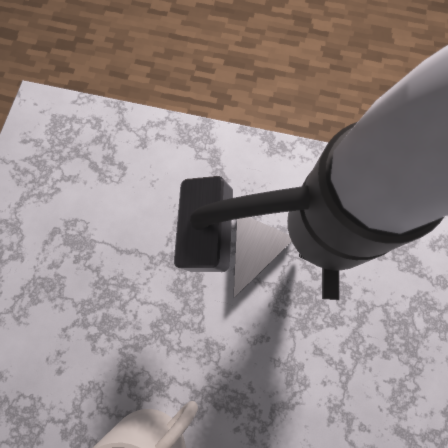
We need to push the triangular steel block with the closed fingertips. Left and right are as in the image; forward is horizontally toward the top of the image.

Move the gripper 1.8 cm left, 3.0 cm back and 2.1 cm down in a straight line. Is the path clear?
No
